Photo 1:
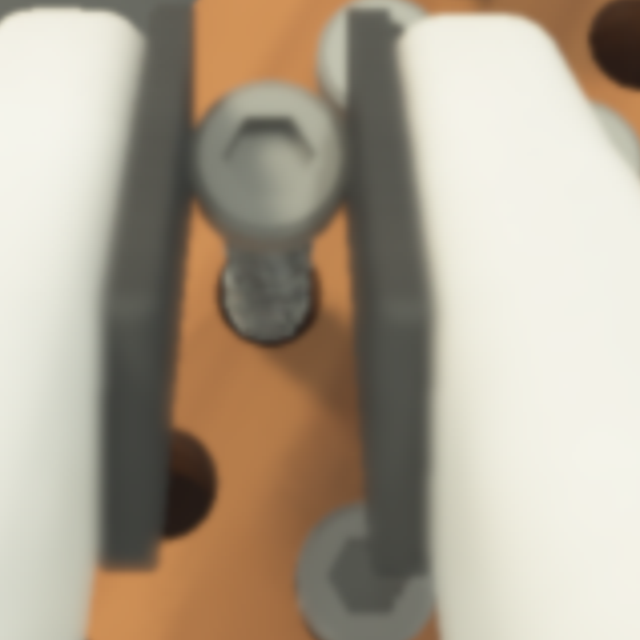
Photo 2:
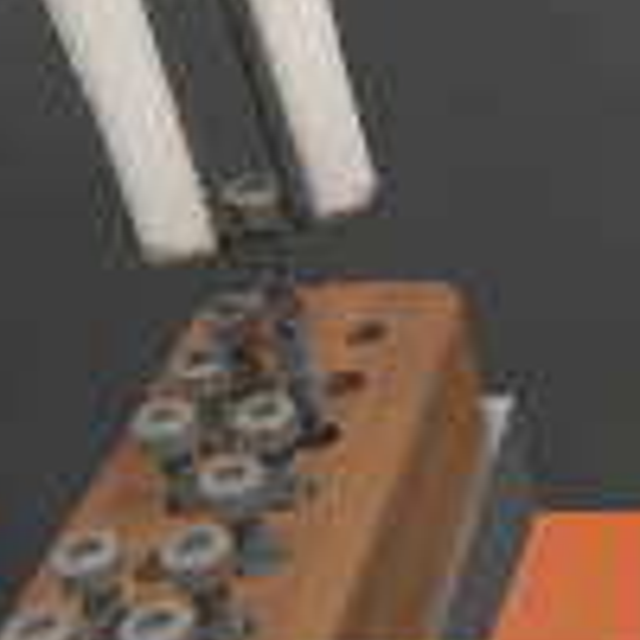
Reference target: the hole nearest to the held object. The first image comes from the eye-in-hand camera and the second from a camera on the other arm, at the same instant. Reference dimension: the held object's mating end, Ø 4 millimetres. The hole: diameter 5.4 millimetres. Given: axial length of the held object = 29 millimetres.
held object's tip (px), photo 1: (267, 301)
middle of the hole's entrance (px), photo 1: (269, 293)
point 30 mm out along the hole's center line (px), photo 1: (289, 138)
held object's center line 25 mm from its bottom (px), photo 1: (269, 177)
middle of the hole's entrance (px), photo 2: (316, 437)
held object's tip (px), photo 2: (312, 423)
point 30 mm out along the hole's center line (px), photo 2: (244, 191)
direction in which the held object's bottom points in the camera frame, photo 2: [0.10, 0.85, 0.51]
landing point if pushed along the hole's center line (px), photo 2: (315, 434)
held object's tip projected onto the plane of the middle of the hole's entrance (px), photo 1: (267, 307)
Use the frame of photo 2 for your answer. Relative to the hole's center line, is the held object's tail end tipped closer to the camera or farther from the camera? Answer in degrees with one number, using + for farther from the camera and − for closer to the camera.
0
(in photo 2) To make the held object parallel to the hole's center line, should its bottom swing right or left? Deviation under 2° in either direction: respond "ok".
ok
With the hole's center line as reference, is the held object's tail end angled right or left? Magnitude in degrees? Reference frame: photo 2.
right, 1°
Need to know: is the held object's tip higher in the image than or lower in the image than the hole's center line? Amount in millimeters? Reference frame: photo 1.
lower, 1 mm
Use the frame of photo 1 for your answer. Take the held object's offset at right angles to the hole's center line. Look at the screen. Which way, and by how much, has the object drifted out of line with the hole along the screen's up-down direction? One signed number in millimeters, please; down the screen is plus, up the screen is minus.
+1 mm
